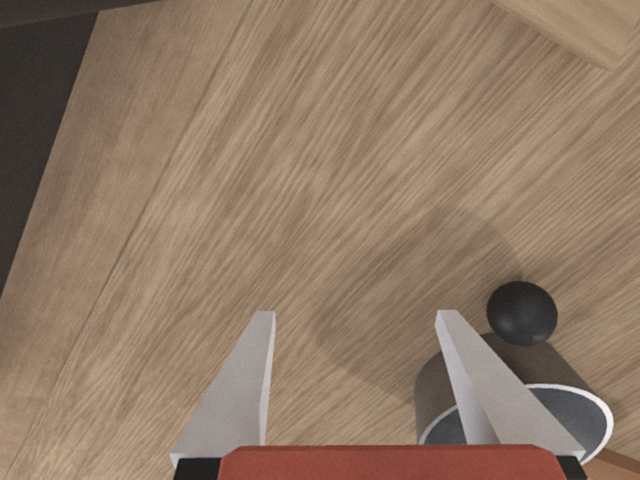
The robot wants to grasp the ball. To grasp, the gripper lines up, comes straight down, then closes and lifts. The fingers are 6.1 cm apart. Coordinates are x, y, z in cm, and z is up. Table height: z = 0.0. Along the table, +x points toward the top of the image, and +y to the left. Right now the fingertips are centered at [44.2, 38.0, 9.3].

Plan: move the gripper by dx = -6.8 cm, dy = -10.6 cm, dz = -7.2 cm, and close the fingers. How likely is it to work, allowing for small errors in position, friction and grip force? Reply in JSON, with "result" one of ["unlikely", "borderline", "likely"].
{"result": "likely"}

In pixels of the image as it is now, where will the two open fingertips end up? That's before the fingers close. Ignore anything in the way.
[462, 314] and [560, 314]

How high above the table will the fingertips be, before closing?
2.1 cm

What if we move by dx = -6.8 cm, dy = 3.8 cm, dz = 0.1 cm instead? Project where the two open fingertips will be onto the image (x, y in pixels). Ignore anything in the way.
[201, 425] and [332, 425]

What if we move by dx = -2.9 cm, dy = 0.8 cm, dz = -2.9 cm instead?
[267, 318] and [395, 318]

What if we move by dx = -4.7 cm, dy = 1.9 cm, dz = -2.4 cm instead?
[247, 354] and [371, 353]

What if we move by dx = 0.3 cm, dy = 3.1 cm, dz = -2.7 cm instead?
[208, 268] and [350, 267]
